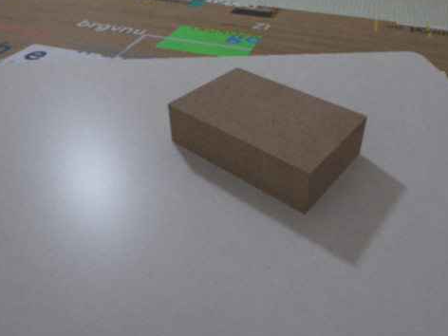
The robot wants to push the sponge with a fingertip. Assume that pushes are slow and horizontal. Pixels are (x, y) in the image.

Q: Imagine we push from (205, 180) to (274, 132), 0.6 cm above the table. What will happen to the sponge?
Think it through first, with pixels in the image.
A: In the image, it goes mostly right.
The center of mass is at (265, 129). Projected to the push's height, it's at (265, 138).
The push's line passes through the center of mass.
Pushing right, through the center of mass, slides it with almost no turn.
Answer: It slides along with almost no turn.
